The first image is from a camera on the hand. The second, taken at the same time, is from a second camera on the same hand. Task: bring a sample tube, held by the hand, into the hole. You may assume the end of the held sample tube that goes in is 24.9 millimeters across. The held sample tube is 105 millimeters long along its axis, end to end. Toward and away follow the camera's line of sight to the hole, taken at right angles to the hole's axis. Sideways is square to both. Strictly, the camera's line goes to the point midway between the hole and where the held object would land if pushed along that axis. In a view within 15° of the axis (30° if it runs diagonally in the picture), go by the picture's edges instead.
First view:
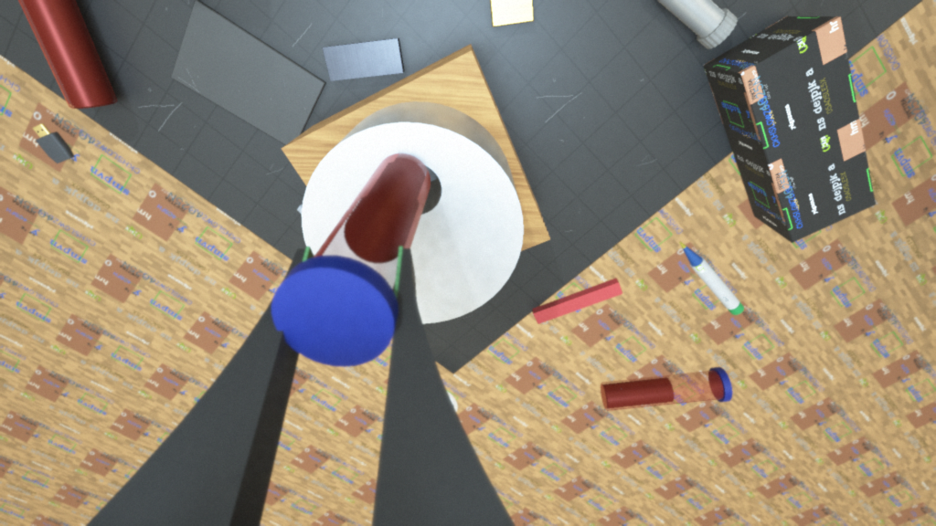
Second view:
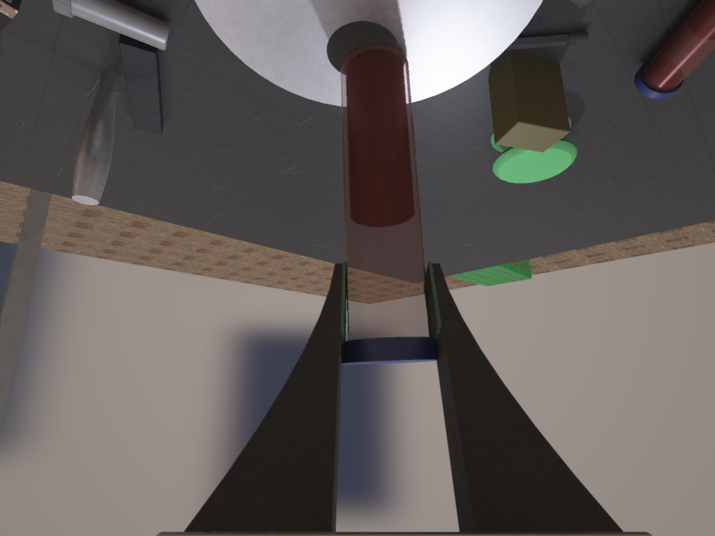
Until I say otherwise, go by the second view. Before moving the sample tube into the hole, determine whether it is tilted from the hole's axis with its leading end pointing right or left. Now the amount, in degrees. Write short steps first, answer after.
Leading end at (374, 68)
50 mm back along its center line: (381, 192)
If it were straight, that would be at (375, 193)
The difference has a component of 5.4 px right
At about 3.0 px/mm, that's 5.4 / 3.0 = 1.8 mm
Its tail end leans asin(1.8 / 50) = 2° that way, so its leading end points left
Final answer: 2° left

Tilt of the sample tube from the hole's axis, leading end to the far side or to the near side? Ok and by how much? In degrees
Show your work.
Leading end at (374, 68)
50 mm back along its center line: (381, 192)
If it were straight, that would be at (375, 193)
The difference has a component of 0.0 px to the near side
At about 1.35 px/mm, that's 0.0 / 1.35 = 0.0 mm
Its tail end leans asin(0.0 / 50) = 0° that way
Final answer: 0°

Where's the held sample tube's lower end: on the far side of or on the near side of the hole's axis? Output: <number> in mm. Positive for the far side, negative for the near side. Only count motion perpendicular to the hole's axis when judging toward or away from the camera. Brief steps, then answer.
The second view: leading end at (374, 68), hole at (362, 52)
The first view: leading end at (403, 179), hole at (414, 189)
Let g be the gap along the axis, d the offset away from the second view's camera, and s the offset to the right in the second view
s ≈ 4.3 mm
In the second view it looks 5.1 mm out along the axis: 0.72 g + 0.7 d - 0.01 s = 5.1
In the first view it looks -2.7 mm out along the axis: 0.36 g - 0.87 d + 0.33 s = -2.7
Solving: g = 1.8 mm, d = 5.5 mm
Final answer: +5.5
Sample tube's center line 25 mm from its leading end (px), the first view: (393, 200)
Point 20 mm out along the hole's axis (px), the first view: (409, 206)
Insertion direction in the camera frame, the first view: [0.00, -0.49, 0.87]
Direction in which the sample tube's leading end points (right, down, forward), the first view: [0.04, -0.49, 0.87]
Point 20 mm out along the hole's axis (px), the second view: (362, 100)
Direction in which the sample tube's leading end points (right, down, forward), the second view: [-0.04, -0.97, 0.26]
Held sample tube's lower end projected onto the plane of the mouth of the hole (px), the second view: (374, 63)
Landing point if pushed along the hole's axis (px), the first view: (403, 178)
